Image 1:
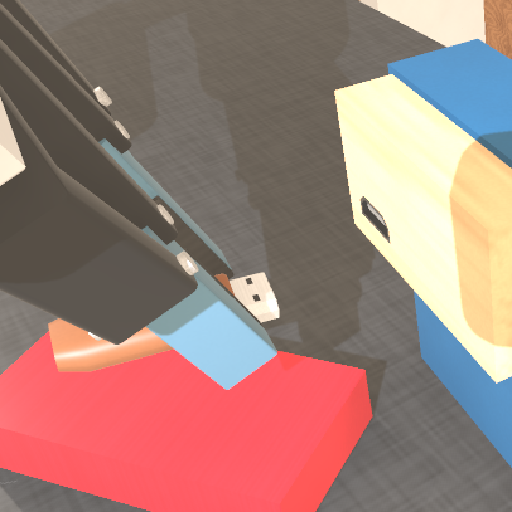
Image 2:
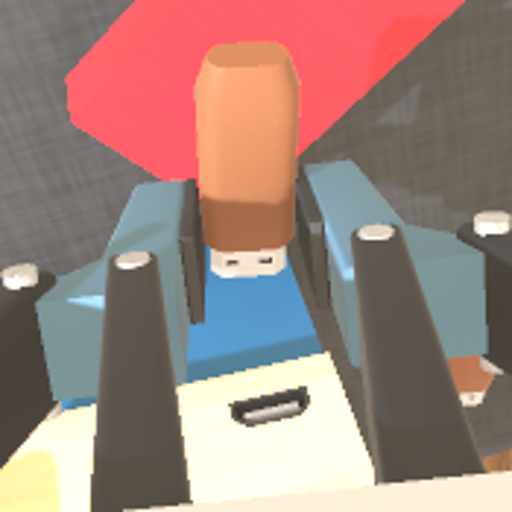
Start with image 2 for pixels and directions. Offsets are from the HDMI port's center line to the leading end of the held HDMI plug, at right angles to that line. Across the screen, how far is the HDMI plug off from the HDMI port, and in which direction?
1.2 mm to the left

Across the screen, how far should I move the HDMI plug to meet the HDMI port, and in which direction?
1.2 mm to the right

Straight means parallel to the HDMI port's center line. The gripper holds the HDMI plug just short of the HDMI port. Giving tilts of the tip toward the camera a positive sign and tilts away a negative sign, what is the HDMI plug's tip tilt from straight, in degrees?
-4°

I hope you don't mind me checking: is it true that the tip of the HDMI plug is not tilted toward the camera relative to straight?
Yes

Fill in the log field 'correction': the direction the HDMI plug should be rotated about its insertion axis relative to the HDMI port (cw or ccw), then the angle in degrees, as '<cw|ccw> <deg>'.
ccw 8

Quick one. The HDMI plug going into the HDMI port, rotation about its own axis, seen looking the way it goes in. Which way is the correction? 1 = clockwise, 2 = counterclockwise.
2

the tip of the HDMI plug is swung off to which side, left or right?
left

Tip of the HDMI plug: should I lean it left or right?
Right.

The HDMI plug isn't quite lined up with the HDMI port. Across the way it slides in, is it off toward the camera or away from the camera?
away

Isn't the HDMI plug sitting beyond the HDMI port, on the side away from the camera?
Yes
